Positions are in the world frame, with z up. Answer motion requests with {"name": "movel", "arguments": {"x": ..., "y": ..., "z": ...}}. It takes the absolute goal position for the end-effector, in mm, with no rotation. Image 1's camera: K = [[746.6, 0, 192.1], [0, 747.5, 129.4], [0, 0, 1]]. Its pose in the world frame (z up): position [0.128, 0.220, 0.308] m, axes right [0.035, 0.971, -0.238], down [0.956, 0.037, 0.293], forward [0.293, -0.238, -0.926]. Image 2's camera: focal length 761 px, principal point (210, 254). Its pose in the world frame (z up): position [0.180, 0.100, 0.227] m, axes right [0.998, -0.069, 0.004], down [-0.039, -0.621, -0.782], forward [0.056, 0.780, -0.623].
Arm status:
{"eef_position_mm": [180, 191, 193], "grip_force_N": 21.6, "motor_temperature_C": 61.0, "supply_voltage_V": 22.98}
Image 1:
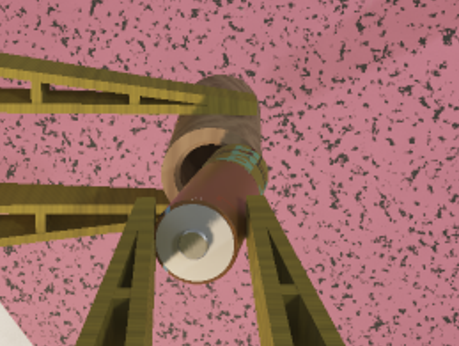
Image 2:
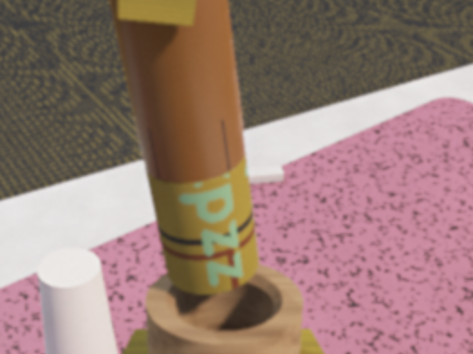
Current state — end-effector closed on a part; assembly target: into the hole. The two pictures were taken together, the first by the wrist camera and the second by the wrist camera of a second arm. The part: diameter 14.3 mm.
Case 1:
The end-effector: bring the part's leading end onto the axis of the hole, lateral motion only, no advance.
{"name": "movel", "arguments": {"x": 181, "y": 185, "z": 194}}
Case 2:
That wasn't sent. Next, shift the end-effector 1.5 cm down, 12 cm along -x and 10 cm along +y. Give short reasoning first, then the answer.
Now at [180, 191, 193]
Move by [-120, 100, -15]
x: 180 - 120 = 60
y: 191 + 100 = 291
z: 193 - 15 = 178
Final answer: {"name": "movel", "arguments": {"x": 60, "y": 291, "z": 178}}
